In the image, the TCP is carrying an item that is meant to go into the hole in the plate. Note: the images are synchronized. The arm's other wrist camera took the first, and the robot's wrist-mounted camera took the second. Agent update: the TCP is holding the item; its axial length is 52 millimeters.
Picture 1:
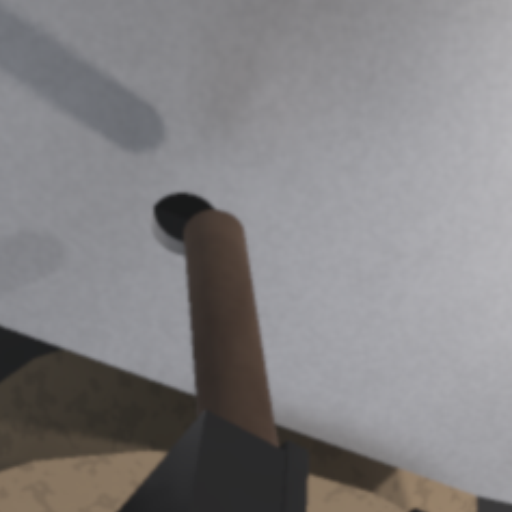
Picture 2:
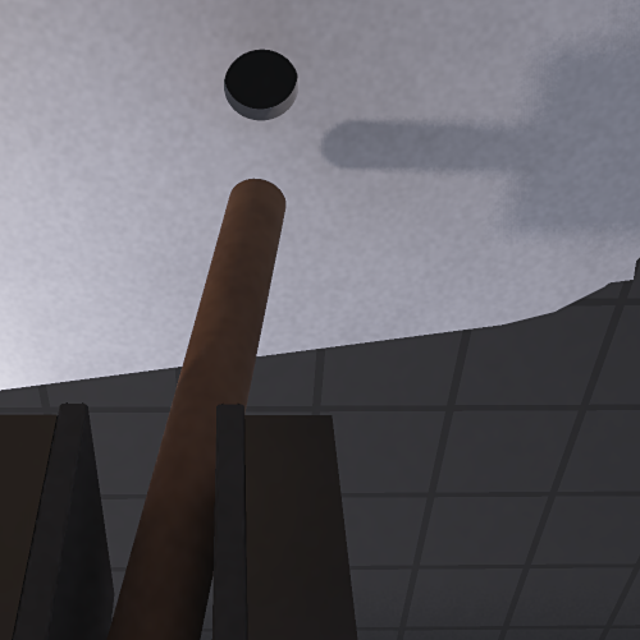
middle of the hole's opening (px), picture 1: (186, 225)
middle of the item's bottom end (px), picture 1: (214, 233)
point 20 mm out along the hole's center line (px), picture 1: (153, 364)
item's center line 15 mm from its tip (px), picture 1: (228, 354)
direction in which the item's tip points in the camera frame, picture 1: [-0.17, -0.69, 0.70]
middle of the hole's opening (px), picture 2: (261, 86)
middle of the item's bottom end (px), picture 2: (258, 200)
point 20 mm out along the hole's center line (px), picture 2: (268, 209)
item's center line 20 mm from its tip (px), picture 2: (218, 366)
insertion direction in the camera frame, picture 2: [-0.01, -0.67, 0.74]
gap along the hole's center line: 9.1 mm
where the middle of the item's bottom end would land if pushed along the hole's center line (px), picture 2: (256, 148)
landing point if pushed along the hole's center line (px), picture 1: (224, 178)
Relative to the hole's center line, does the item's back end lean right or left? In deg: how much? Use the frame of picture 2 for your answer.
9° left
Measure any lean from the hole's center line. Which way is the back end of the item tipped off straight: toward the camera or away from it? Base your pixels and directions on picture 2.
The back end is tipped away from the camera.
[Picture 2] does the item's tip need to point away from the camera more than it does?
yes
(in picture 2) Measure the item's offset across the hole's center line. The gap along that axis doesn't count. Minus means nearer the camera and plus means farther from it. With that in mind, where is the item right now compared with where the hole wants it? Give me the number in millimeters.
+6.0 mm
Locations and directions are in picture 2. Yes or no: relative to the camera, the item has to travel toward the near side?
Yes
